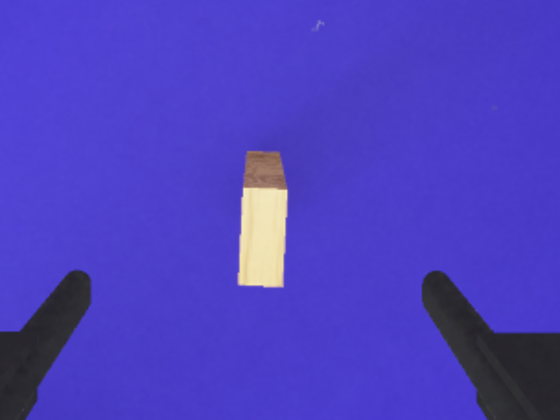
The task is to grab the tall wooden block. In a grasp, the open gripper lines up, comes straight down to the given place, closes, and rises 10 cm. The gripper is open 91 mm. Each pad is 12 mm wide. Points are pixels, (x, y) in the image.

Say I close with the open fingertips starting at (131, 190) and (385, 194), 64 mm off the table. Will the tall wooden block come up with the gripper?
Yes.
